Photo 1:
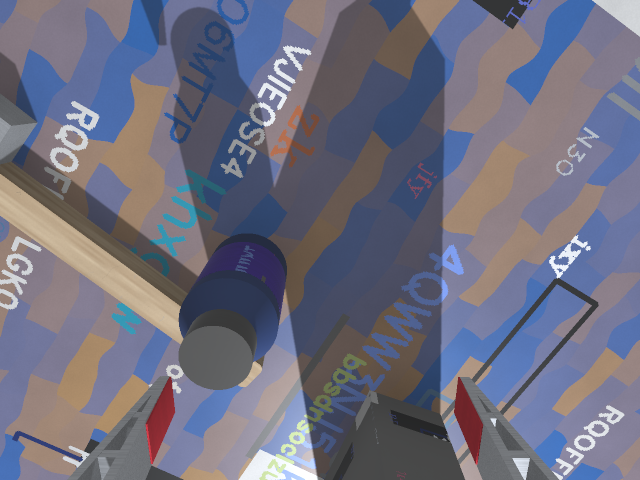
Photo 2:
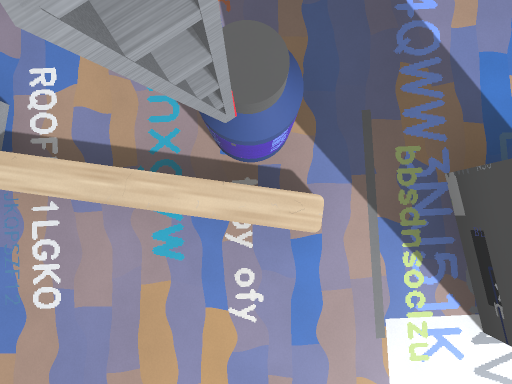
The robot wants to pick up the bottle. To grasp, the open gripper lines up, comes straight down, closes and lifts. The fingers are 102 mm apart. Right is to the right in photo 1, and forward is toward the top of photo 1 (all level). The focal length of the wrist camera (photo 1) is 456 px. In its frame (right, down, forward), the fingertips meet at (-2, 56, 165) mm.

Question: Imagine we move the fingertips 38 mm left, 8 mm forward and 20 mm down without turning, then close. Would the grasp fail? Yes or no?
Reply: No

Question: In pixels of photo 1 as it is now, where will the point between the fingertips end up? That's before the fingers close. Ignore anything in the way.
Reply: (217, 346)

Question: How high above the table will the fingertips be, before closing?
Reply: 80 mm

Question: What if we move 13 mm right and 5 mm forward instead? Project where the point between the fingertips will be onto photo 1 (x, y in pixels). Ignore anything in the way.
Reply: (352, 383)

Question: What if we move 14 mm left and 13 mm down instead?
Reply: (280, 373)

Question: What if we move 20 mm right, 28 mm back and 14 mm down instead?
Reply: (363, 430)

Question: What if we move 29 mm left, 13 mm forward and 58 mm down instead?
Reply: (253, 292)

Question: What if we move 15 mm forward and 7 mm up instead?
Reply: (314, 369)

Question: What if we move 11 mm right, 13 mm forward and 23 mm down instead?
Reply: (343, 330)

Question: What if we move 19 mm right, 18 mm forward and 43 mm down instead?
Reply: (359, 297)
